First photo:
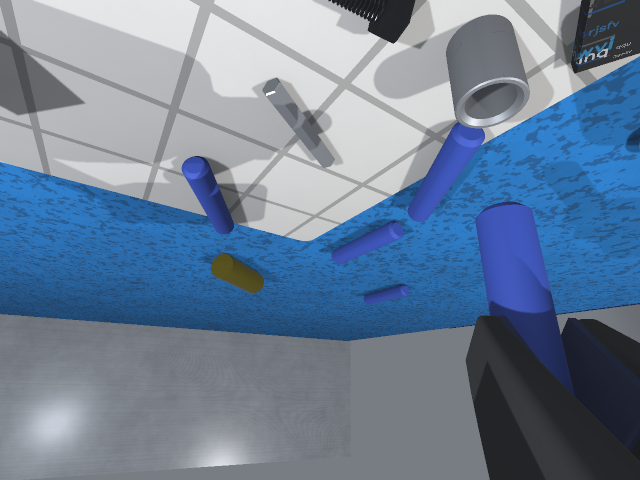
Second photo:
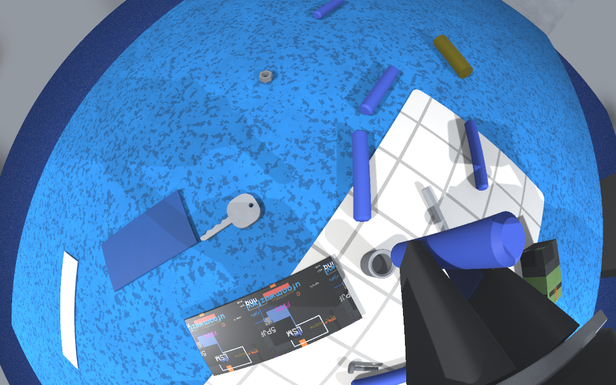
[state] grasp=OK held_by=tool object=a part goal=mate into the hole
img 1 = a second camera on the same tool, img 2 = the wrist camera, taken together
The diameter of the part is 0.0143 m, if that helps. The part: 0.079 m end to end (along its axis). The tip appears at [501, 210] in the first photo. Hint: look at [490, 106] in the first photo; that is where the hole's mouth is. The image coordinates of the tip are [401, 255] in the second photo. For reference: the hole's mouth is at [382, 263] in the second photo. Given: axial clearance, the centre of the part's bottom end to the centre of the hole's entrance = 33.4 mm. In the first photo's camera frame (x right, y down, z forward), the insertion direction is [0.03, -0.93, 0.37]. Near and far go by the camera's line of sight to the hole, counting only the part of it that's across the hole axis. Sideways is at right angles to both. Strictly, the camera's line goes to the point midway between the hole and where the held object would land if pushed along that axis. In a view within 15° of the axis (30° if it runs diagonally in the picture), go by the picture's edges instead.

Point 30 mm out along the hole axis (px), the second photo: [399, 264]
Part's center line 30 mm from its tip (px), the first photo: [522, 317]
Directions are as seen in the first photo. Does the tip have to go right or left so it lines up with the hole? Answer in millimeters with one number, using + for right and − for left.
2
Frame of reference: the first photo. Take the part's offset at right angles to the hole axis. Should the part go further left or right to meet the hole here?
right
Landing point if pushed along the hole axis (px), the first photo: [484, 117]
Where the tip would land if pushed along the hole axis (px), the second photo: [382, 257]
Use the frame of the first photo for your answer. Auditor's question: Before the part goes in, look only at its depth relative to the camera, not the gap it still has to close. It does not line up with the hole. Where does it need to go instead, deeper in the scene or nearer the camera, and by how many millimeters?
Nearer the camera, 4 mm
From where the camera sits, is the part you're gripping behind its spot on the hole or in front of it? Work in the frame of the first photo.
Behind
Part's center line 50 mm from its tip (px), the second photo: [453, 248]
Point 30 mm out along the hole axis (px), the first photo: [508, 191]
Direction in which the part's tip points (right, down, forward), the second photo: [0.01, 0.30, 0.96]
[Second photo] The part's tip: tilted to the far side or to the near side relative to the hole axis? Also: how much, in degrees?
0.0°
